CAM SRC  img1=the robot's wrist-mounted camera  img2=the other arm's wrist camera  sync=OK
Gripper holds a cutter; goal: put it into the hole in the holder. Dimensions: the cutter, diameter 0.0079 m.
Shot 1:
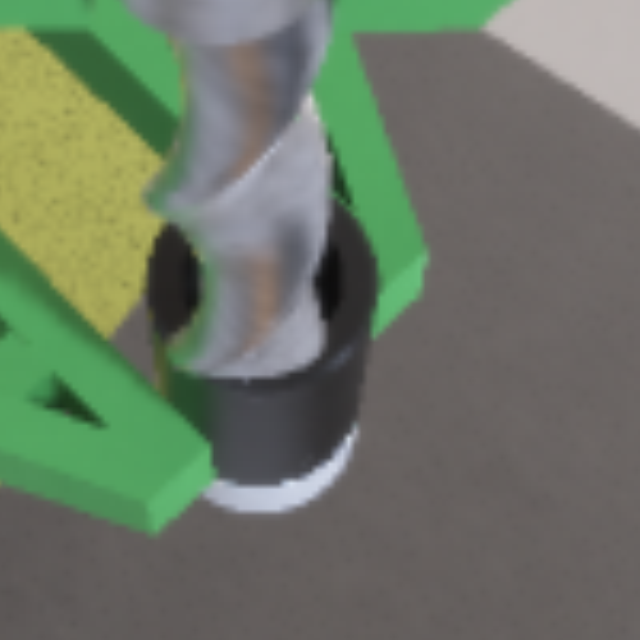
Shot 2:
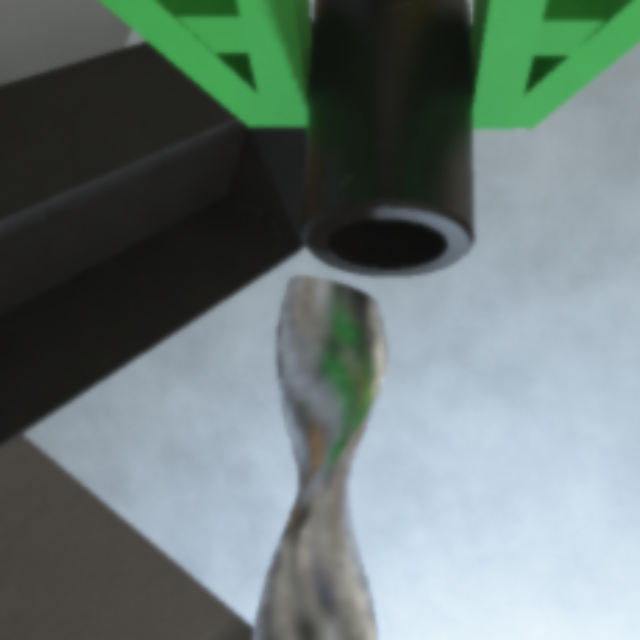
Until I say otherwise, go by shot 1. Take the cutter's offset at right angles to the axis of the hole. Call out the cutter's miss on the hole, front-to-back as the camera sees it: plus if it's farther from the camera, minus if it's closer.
-4.5 mm
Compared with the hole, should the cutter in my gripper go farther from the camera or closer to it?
It should go farther from the camera.
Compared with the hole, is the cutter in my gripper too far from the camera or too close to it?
It's too close to the camera.
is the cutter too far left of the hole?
yes
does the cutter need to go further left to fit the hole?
no
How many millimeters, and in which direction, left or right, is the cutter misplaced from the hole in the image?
0.8 mm, left
